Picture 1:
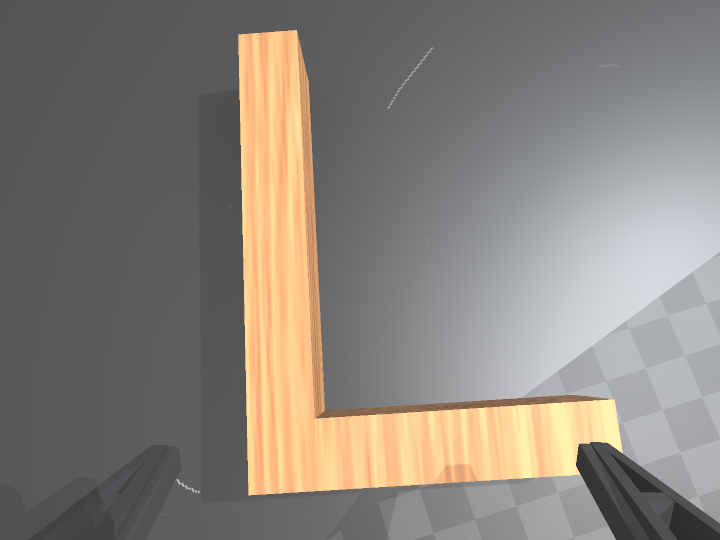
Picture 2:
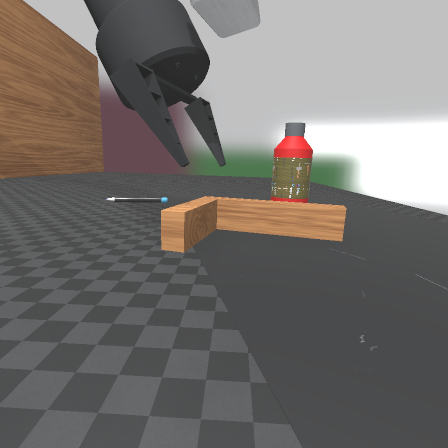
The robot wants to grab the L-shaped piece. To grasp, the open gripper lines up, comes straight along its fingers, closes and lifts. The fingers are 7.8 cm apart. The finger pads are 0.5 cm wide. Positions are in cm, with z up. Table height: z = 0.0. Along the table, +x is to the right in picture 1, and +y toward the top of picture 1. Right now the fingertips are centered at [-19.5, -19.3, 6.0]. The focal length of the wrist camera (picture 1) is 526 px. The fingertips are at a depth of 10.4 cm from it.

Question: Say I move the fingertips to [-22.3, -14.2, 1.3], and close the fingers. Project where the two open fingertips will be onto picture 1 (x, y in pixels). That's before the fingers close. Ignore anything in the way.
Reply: [158, 256] and [413, 252]

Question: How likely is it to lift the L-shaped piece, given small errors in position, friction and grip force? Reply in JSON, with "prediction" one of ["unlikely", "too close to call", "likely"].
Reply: {"prediction": "likely"}
